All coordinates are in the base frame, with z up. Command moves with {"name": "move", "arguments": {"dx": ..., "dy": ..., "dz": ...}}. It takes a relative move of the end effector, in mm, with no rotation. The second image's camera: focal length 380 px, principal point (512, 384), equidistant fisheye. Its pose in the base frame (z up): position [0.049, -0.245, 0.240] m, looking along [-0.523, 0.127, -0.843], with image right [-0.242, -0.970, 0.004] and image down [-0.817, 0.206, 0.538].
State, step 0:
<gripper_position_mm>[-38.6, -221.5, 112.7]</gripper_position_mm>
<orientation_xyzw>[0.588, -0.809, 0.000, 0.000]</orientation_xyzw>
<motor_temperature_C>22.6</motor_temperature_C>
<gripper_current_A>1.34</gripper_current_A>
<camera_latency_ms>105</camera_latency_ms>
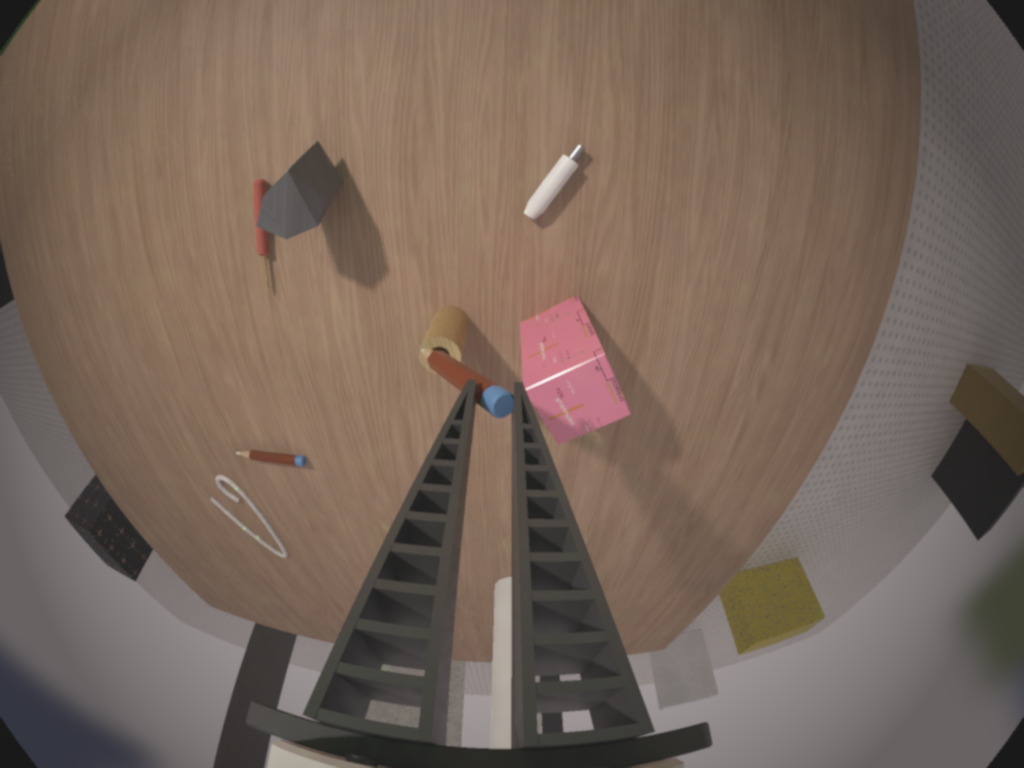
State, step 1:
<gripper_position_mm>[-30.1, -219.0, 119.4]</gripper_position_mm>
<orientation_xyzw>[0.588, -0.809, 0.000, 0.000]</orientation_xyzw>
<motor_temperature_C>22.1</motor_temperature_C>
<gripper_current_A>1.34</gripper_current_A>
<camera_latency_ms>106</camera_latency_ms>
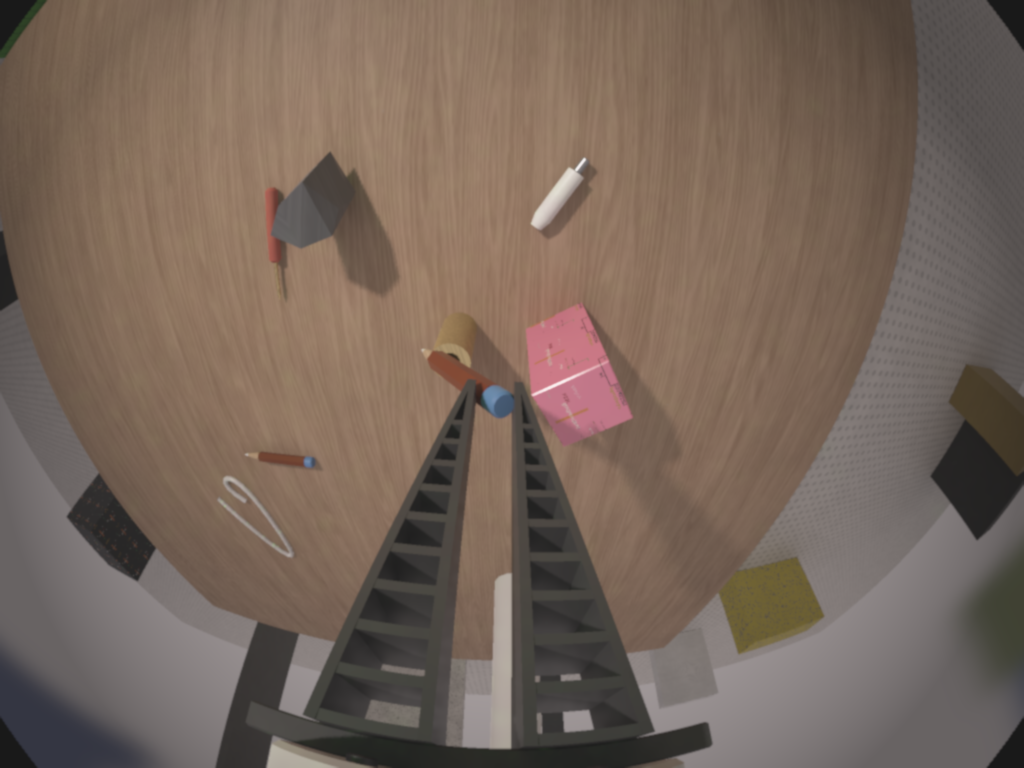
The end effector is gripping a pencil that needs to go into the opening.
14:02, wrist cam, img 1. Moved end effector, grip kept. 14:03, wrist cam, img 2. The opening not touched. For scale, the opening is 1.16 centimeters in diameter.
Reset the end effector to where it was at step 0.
{"name": "move", "arguments": {"dx": -8.5, "dy": -2.5, "dz": -6.7}}
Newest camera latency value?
106 ms
